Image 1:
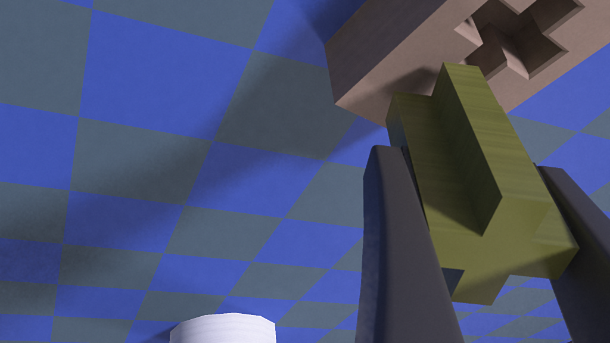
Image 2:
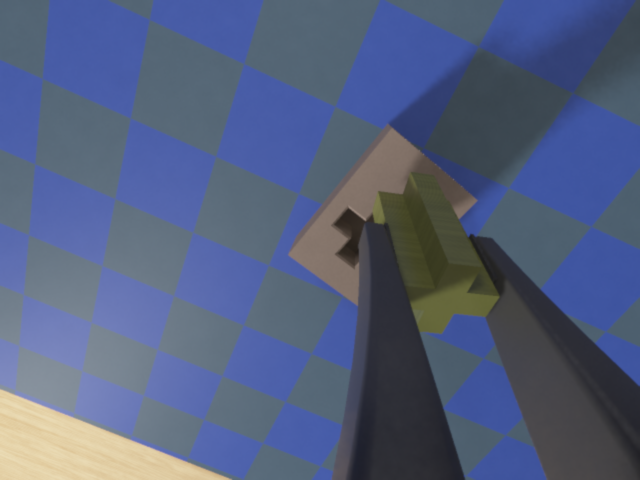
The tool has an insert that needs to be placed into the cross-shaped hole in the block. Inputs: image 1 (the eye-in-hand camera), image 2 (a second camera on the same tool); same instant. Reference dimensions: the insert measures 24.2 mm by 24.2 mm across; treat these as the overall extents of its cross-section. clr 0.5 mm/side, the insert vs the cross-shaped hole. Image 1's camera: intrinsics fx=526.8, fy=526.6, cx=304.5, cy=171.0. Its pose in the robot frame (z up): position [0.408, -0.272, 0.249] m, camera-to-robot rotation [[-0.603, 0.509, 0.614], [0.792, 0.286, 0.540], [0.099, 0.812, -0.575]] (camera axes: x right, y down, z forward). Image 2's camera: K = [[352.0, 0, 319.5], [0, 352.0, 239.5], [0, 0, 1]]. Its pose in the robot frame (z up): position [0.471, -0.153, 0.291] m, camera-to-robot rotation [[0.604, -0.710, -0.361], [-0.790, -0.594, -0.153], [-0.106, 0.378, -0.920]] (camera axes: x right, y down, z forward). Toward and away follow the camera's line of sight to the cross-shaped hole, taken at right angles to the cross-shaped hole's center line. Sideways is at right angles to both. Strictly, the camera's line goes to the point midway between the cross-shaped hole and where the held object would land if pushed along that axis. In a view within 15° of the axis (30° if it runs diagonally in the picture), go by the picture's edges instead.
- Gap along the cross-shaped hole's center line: 5.8 mm
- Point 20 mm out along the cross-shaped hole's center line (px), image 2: (368,260)
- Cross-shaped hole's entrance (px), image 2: (367,237)
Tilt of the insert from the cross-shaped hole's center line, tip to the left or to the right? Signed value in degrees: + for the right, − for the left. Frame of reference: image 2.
-1
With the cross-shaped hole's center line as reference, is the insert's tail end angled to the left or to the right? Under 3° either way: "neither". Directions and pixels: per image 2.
neither
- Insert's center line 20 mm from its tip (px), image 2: (423,243)
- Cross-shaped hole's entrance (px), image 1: (513,40)
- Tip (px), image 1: (442,113)
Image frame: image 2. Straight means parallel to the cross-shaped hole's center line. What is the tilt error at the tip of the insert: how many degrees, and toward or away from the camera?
17° toward the camera
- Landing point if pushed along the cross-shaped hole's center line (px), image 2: (408,200)
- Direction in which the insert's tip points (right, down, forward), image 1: [0.00, -0.62, 0.78]
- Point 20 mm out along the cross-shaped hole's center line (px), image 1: (548,113)
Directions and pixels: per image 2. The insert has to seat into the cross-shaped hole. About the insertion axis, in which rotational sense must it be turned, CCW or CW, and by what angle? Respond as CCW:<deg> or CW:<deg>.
CW:28
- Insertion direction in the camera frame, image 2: [0.11, -0.38, 0.92]
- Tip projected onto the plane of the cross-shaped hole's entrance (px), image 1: (436,94)
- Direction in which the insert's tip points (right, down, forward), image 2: [0.00, -0.62, 0.78]
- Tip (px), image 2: (410,205)
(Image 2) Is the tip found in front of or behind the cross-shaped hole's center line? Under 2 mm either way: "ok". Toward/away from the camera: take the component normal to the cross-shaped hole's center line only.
In front
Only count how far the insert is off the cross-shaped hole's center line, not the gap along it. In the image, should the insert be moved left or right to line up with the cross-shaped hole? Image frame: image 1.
Right
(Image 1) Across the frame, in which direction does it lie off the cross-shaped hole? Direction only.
left
